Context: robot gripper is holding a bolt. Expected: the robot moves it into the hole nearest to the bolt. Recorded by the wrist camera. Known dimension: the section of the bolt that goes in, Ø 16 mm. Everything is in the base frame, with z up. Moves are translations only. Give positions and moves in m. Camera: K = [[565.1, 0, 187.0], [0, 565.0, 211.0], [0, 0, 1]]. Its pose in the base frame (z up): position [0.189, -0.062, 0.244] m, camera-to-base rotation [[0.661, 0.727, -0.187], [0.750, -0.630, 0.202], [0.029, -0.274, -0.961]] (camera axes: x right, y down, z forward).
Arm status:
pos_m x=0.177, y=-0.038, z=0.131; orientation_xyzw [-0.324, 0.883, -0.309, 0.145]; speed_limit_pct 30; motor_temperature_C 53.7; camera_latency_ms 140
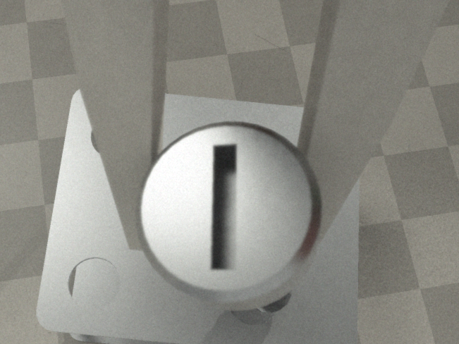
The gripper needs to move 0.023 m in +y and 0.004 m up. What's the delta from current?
x=0.000, y=0.023, z=0.004
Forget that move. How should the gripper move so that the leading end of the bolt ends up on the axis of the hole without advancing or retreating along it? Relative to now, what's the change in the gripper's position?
x=-0.001, y=-0.005, z=0.000
